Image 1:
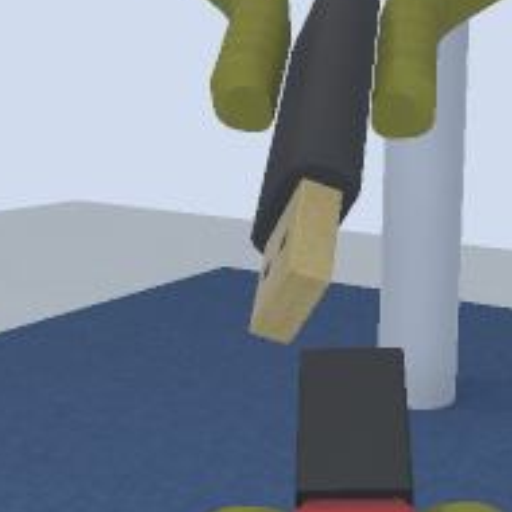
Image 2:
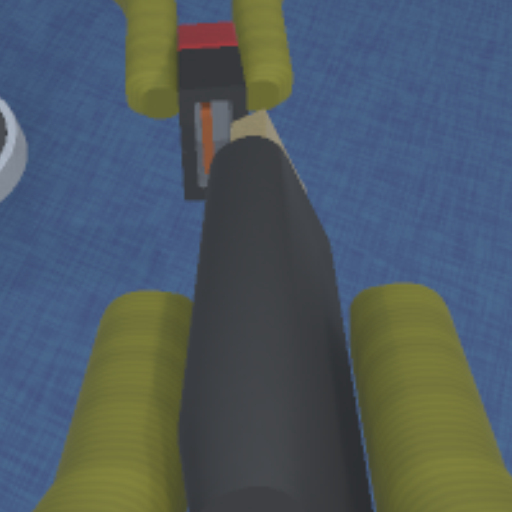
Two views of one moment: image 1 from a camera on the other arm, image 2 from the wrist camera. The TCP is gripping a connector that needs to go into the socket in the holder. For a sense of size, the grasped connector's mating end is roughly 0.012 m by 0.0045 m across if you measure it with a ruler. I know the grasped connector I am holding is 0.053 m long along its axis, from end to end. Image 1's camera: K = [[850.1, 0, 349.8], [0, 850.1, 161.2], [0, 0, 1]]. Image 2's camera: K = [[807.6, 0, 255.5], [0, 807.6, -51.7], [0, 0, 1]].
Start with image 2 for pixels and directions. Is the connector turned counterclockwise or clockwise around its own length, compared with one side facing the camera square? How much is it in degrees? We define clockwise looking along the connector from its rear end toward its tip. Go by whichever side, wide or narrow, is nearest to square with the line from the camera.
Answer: counterclockwise, 23 degrees

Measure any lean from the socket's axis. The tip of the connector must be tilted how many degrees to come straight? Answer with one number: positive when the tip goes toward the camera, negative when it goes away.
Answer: +5°

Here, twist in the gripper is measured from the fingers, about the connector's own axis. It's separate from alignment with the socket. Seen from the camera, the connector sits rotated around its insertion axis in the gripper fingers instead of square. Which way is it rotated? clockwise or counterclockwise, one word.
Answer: counterclockwise

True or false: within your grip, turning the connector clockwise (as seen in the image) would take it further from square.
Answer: False

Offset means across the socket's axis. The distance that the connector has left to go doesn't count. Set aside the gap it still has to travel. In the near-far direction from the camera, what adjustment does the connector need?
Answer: Move it farther from the camera.

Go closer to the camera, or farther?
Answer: Farther.

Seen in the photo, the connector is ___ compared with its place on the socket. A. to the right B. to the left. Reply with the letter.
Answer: A

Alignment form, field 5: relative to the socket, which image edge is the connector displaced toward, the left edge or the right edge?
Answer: Right edge

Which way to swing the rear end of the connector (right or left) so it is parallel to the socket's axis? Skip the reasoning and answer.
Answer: right

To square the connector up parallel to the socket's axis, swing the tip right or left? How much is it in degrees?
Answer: left, 5 degrees

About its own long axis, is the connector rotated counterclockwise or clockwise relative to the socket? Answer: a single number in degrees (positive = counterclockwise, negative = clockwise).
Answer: 23

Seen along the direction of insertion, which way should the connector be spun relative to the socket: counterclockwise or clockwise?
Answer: It should be spun clockwise.
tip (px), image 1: (288, 309)
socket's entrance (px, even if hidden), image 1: (352, 404)
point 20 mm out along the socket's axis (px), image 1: (350, 249)
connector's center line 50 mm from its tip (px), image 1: (336, 17)
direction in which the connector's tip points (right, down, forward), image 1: [-0.08, 0.69, -0.72]
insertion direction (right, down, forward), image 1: [0.01, 0.63, -0.78]
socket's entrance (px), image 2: (215, 144)
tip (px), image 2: (269, 157)
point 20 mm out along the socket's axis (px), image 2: (224, 240)
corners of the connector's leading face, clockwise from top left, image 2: (230, 122), (264, 107), (307, 191), (273, 206)
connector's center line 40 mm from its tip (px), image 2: (277, 414)
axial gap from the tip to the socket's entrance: 9.0 mm
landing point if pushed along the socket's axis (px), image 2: (261, 121)
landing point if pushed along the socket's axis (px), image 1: (283, 386)
